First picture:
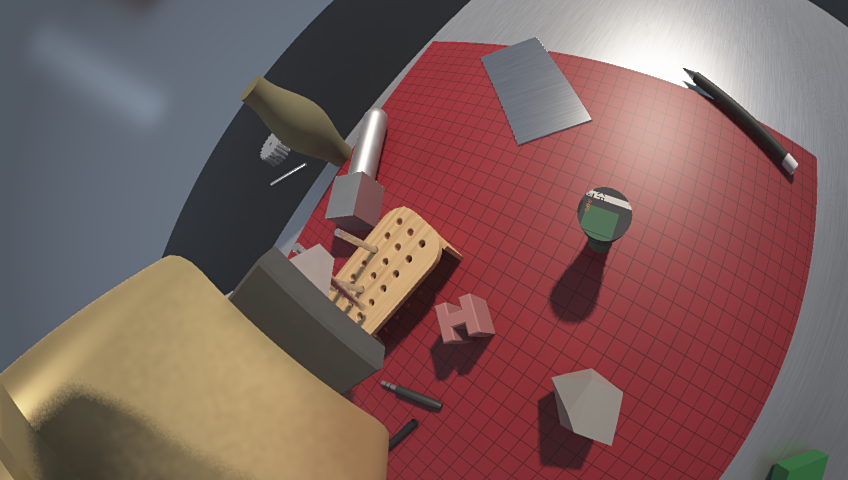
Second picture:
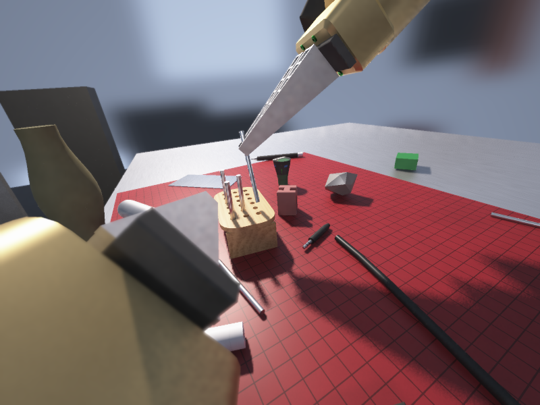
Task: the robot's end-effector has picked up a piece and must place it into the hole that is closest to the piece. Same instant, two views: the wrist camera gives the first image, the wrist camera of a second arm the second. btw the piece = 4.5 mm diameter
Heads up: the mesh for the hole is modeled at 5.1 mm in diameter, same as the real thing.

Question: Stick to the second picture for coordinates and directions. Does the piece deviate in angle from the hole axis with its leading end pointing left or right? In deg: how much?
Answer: right, 7°
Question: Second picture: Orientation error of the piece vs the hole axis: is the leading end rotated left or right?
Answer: right
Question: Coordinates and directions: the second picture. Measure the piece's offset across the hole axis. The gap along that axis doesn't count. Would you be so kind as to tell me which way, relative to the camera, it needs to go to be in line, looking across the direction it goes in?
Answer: Away from the camera
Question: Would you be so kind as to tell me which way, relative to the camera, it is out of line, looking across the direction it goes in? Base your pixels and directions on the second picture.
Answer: Toward the camera
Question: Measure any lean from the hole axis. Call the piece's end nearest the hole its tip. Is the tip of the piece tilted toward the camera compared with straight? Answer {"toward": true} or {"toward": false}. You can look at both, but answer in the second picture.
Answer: {"toward": true}
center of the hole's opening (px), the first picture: x=370, y=302
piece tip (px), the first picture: x=362, y=307
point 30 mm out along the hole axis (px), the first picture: x=339, y=295
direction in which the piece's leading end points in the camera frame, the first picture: [0.28, 0.56, 0.78]
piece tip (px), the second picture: x=257, y=202
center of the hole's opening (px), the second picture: x=255, y=207
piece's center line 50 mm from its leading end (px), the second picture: x=246, y=153
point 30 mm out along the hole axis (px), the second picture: x=252, y=180
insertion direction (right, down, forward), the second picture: [0.07, 0.90, 0.44]
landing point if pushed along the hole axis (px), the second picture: x=258, y=208
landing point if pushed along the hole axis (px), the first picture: x=369, y=309
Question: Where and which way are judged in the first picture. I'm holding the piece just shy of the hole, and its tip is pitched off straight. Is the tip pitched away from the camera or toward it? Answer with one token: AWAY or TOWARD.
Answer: AWAY
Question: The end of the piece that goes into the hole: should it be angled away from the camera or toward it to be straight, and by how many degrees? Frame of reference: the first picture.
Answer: Toward the camera, 8°
